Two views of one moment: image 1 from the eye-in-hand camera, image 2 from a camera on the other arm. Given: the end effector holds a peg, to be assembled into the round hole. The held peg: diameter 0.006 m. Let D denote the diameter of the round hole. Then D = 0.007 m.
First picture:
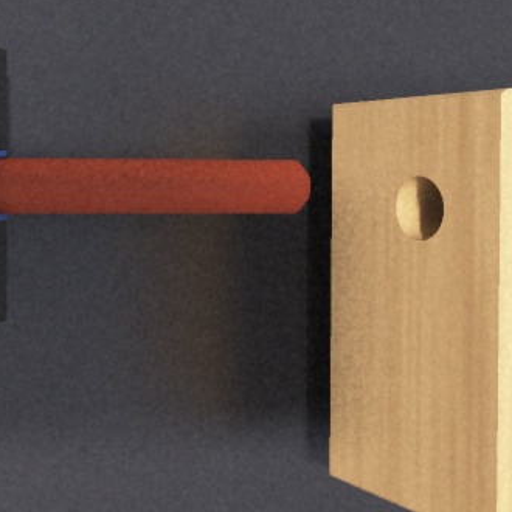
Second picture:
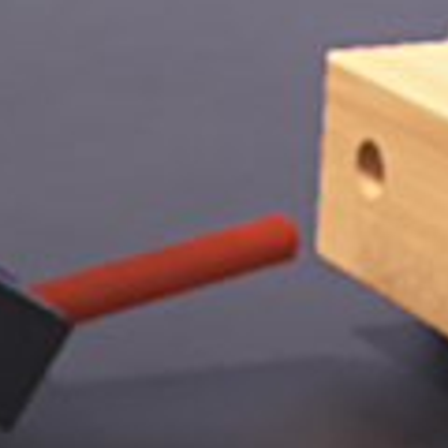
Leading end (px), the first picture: (302, 186)
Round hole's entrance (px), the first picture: (419, 208)
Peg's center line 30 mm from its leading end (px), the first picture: (40, 185)
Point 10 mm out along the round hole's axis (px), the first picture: (341, 209)
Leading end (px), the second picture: (292, 234)
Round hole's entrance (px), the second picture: (369, 167)
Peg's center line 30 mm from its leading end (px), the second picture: (65, 301)
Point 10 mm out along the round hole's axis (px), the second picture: (295, 175)
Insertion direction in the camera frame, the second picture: [0.92, -0.10, 0.37]
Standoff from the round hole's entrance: 8.8 mm
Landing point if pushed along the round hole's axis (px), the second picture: (356, 227)
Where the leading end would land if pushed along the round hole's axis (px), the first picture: (366, 186)
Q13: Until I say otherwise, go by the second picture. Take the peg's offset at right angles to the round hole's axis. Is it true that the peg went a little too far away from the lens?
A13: Yes
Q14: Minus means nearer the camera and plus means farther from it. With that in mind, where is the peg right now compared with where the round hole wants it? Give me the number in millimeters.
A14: +4.8 mm
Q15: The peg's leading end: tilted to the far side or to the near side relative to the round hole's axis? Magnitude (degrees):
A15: Near side, 3.6°
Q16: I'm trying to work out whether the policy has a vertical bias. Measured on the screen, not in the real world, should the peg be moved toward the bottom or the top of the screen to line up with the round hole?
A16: Top
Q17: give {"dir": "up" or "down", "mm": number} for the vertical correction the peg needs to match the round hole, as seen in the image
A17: {"dir": "up", "mm": 7.0}
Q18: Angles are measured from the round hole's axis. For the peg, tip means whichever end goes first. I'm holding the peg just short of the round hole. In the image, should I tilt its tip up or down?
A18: Down
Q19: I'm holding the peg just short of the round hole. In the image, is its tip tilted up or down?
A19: Up
